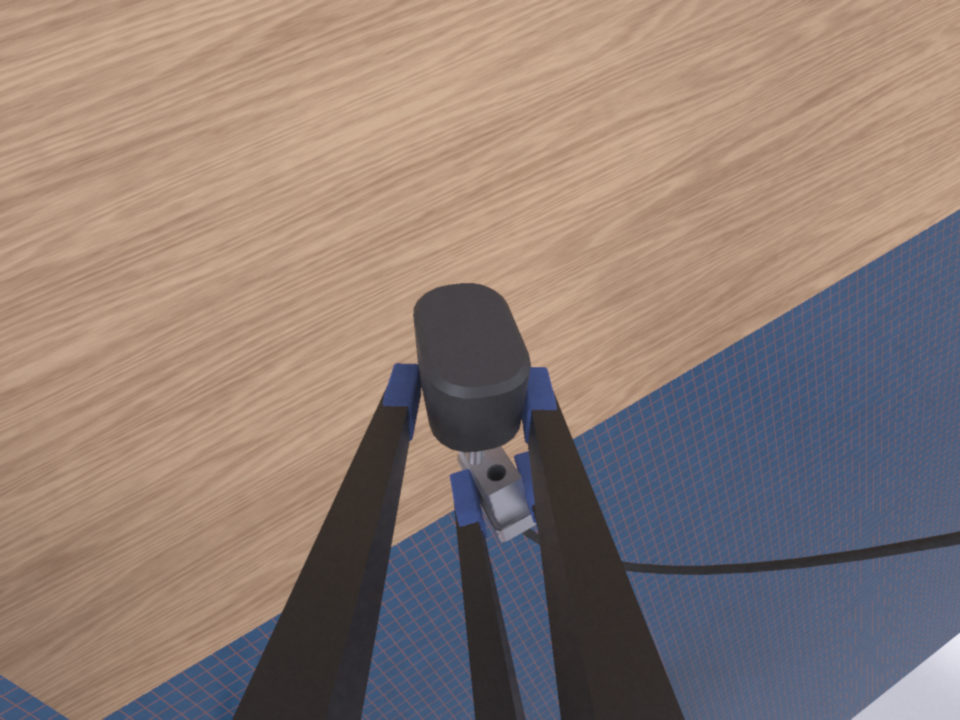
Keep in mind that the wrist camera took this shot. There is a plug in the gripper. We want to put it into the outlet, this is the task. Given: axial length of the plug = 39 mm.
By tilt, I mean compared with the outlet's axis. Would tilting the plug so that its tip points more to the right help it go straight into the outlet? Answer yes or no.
yes
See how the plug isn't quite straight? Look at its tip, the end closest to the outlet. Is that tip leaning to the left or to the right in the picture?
Left
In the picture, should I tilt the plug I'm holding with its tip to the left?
No
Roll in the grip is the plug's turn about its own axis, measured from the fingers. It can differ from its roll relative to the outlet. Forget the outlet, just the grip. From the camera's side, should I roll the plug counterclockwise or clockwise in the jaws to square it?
clockwise
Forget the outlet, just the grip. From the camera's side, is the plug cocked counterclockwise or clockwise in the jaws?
counterclockwise
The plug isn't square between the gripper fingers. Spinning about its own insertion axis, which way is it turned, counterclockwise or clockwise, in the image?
counterclockwise
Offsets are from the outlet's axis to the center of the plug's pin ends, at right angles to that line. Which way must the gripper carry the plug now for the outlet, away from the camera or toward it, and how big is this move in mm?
Away from the camera, 0.9 mm.
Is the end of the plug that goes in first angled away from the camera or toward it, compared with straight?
away
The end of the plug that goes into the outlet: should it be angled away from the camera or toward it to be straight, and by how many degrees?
Toward the camera, 9°
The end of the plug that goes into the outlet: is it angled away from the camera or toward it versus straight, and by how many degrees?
Away from the camera, 9°
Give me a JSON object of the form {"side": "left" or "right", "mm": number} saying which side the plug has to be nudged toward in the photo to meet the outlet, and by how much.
{"side": "right", "mm": 2.1}
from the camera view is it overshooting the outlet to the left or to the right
to the left
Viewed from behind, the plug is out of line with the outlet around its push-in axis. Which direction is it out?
Clockwise
